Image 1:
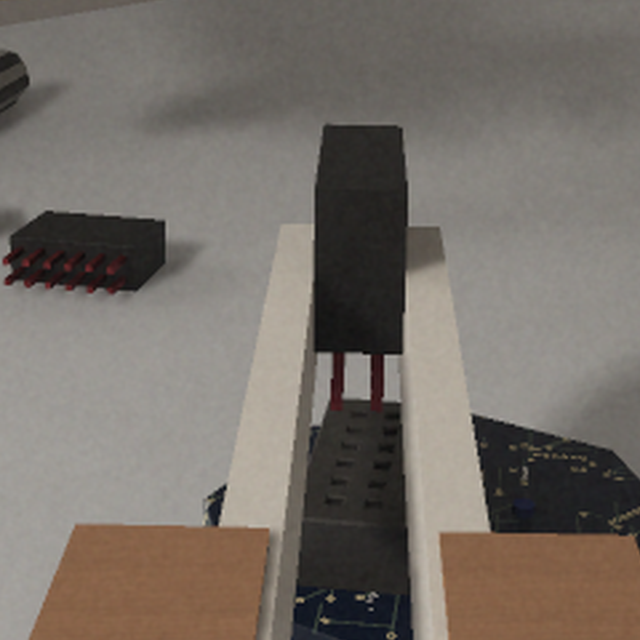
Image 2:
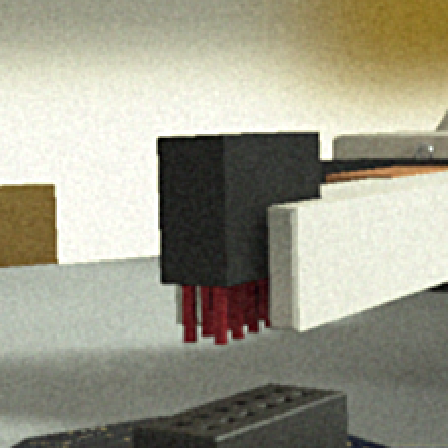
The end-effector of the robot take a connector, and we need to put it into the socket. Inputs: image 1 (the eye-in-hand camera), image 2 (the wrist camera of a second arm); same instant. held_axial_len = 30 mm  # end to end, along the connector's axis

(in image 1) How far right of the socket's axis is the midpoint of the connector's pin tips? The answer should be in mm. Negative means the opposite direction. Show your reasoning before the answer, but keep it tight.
Bottom at (357, 367), socket at (366, 455)
Gap along the axis ≈ 12.6 mm
Pushed straight in, it lands at (356, 450)
Its miss has a component of 10.3 px left
Scale that way ≈ 7.21 px/mm
Offset = 10.3 / 7.21 = 1.4 mm
Answer: -1.4
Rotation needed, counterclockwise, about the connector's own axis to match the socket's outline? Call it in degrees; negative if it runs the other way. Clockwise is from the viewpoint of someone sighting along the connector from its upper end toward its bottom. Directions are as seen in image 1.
-7
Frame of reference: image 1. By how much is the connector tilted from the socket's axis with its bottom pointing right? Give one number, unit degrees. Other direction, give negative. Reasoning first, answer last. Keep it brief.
Bottom at (357, 367)
30 mm back along its center line: (362, 154)
If it were straight, that would be at (362, 154)
The difference has a component of 0.0 px left
At about 7.68 px/mm, that's 0.0 / 7.68 = 0.0 mm
Its upper end leans asin(0.0 / 30) = 0° that way
Answer: 0
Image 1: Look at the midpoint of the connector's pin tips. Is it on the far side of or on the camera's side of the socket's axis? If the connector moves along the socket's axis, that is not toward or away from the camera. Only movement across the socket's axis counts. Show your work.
Image 1: bottom at (357, 367), socket at (366, 455)
Image 2: bottom at (247, 329), socket at (245, 408)
Let g be the gap along the axis, d the offset away from image 1's camera, and s the offset to the right in image 1
s ≈ -1.4 mm
In image 1 it looks 11.8 mm out along the axis: 0.88 g + 0.47 d = 11.8
In image 2 it looks 11.9 mm out along the axis: 0.98 g - 0.19 d + 0.11 s = 11.9
Solving: g = 12.6 mm, d = 1.5 mm
Answer: far side
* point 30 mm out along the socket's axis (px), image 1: (371, 250)
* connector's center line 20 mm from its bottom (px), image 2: (244, 199)
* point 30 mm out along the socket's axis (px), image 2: (240, 216)
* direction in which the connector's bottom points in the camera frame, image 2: [0.02, 1.00, 0.07]
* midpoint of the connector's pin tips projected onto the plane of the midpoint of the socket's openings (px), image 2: (249, 410)
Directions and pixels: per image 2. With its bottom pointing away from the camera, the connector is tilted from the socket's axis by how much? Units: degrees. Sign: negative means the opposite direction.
0
